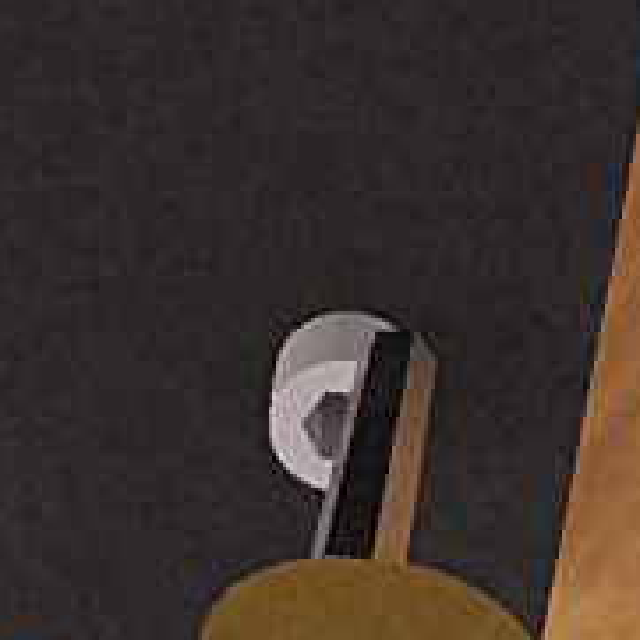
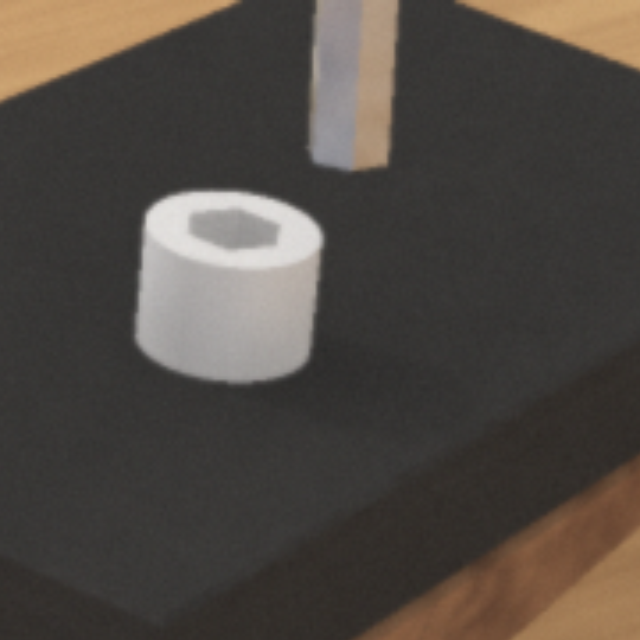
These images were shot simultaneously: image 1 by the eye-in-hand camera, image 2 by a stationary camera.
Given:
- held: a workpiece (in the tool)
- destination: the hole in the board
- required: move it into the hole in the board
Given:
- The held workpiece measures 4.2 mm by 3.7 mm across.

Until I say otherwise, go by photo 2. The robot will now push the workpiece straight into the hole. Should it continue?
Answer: Not yet. Swing the workpiece's rear end 3° right and 5° towards the camera, pivoting on its leading end. Roll it 11° clockwise, as seen from its rear end. Shift the workpiece 5 mm left and 4 mm towards the camera. Then guide it straight in.
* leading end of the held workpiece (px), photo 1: (397, 359)
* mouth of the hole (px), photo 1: (345, 427)
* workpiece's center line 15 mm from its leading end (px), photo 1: (371, 492)
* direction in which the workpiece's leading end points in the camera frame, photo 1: [0.14, -0.41, 0.90]
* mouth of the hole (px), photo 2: (233, 229)
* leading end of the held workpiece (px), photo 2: (347, 160)
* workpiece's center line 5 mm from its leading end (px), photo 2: (353, 62)
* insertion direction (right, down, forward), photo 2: [-0.15, 0.83, 0.54]
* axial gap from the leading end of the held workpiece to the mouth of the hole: 3 mm
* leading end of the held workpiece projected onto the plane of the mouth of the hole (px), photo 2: (342, 209)
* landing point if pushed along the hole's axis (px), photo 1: (397, 337)
